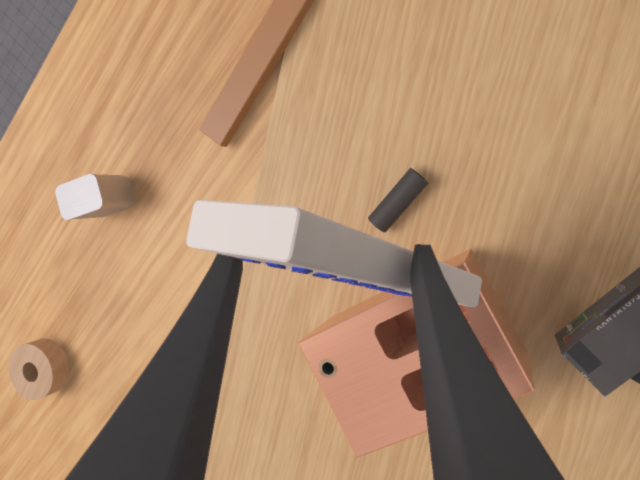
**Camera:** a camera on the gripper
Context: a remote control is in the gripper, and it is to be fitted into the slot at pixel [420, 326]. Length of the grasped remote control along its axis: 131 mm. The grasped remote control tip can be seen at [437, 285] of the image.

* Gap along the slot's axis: 9.7 mm
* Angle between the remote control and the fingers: 60°
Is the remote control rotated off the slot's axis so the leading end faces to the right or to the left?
Right
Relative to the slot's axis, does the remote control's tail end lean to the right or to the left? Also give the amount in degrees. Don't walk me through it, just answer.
Left, 18°
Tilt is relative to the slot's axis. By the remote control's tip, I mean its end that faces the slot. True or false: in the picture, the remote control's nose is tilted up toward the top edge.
False
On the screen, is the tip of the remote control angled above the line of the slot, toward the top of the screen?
No
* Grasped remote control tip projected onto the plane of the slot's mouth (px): [440, 282]
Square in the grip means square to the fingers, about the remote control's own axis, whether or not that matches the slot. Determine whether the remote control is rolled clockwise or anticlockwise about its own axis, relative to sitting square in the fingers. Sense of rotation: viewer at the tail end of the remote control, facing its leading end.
Clockwise
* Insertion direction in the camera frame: [0.33, -0.09, 0.94]
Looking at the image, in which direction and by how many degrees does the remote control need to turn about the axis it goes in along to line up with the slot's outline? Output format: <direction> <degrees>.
counterclockwise 34
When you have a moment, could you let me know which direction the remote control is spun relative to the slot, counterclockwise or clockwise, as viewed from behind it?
Clockwise
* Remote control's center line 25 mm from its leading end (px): [413, 278]
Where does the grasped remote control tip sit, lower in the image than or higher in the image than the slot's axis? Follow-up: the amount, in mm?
Higher, 22.4 mm
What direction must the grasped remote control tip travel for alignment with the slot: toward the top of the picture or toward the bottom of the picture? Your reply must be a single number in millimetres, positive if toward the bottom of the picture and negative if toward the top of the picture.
+22.4
